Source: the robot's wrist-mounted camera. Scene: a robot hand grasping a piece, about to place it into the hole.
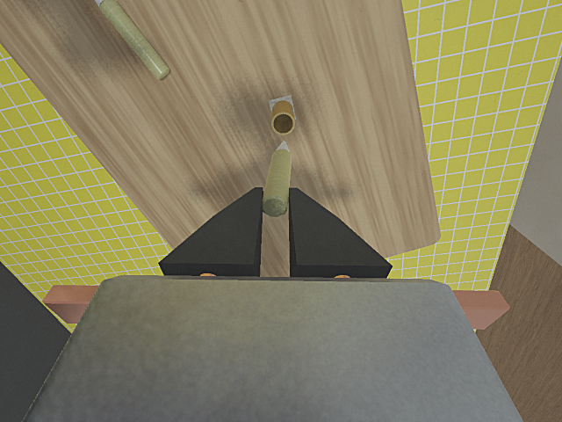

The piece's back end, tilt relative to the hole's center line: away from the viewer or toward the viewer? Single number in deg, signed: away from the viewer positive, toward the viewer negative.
-4
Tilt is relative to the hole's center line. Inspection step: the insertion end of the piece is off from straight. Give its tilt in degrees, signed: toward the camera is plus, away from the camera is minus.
-4°
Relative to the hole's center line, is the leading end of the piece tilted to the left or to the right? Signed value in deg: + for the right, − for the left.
4
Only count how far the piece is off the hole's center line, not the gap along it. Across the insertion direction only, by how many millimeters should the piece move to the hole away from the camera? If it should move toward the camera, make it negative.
-4.4 mm
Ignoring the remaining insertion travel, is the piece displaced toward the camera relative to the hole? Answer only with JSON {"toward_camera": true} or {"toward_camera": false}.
{"toward_camera": false}
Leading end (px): (284, 142)
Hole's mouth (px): (283, 123)
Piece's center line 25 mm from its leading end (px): (281, 159)
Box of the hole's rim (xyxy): [273, 114, 293, 133]
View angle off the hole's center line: 21°
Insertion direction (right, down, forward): [0.01, -0.62, 0.78]
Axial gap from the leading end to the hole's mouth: 20.1 mm
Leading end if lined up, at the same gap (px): (283, 135)
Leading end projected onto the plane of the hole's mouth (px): (283, 129)
